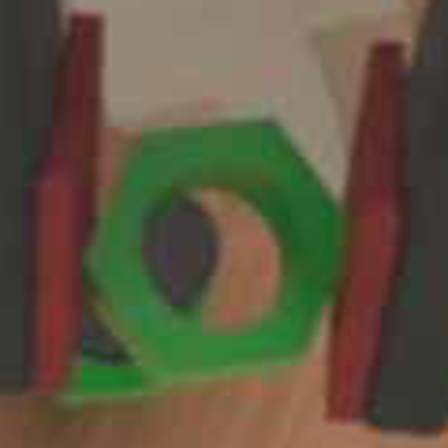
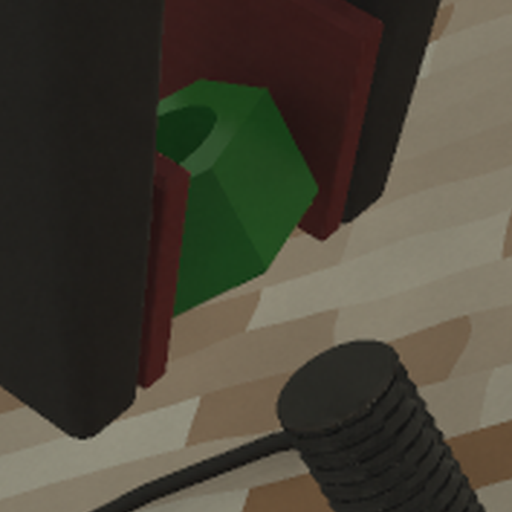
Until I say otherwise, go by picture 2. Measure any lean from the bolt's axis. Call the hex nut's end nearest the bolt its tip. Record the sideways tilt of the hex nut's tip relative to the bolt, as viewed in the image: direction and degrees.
Left, 2°
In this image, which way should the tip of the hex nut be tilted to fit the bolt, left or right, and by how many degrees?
Right, 2 degrees
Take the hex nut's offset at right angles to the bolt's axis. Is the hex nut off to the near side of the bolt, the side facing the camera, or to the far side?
far
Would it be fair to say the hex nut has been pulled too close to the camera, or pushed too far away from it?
pushed
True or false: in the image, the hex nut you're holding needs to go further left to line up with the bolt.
False
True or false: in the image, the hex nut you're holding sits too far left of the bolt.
True
